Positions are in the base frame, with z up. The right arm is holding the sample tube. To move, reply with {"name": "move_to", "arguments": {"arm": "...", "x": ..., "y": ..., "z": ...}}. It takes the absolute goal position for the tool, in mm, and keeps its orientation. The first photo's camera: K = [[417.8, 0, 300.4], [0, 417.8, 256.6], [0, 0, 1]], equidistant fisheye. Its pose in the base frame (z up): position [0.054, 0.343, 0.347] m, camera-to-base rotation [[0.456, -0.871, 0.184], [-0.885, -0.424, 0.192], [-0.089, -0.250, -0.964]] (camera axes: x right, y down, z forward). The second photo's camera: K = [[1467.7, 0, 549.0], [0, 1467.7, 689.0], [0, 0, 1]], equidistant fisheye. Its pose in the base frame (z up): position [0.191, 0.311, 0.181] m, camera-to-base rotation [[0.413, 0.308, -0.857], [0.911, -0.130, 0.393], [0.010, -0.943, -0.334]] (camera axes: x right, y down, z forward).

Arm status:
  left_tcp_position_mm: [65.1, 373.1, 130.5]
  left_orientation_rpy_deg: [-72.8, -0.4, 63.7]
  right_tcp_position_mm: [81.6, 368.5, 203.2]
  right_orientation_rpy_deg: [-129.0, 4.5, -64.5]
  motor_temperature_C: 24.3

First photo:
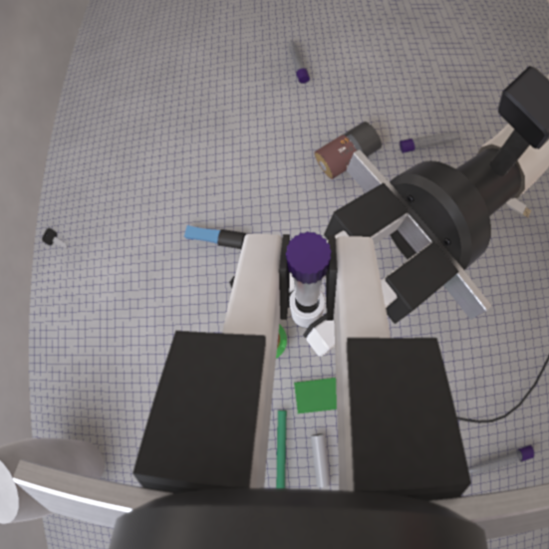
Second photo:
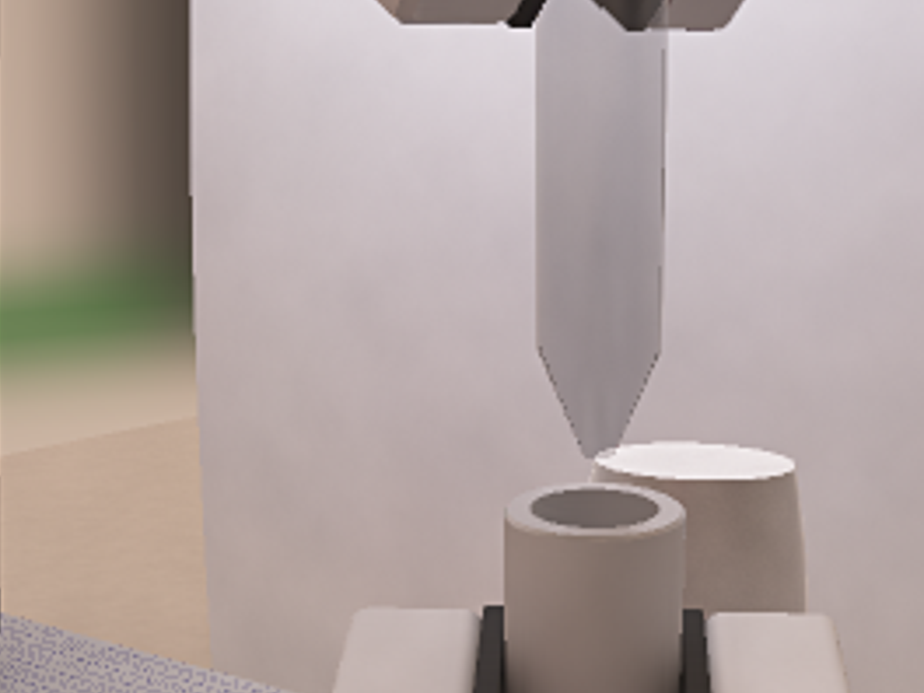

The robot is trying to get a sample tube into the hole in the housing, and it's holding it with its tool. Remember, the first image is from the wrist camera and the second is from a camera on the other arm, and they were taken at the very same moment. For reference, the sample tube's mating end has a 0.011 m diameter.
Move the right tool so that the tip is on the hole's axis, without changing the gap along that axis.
{"name": "move_to", "arguments": {"arm": "right", "x": 81.3, "y": 368.4, "z": 203.2}}
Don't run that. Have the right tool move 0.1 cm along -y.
{"name": "move_to", "arguments": {"arm": "right", "x": 81.6, "y": 367.5, "z": 203.2}}
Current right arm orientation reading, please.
[-129.0, 4.5, -64.5]
